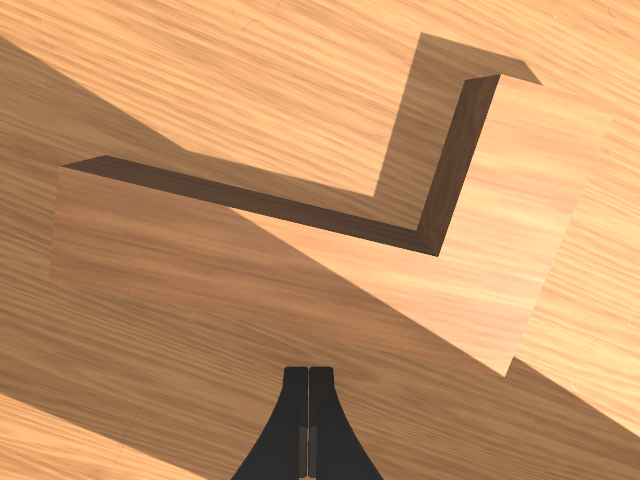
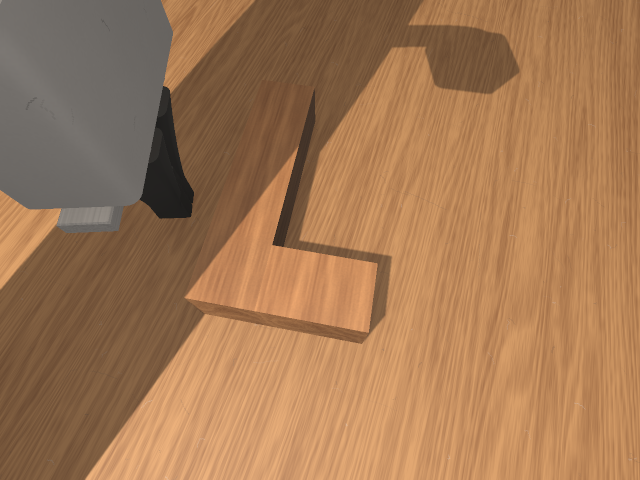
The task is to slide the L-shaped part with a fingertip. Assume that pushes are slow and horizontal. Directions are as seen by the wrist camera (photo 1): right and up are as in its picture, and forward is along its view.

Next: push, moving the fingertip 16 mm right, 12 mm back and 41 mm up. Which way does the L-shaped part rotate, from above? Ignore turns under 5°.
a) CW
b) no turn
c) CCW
c

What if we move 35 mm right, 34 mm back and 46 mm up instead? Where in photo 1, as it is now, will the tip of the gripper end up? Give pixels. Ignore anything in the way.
(441, 253)

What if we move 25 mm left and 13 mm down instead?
(233, 426)
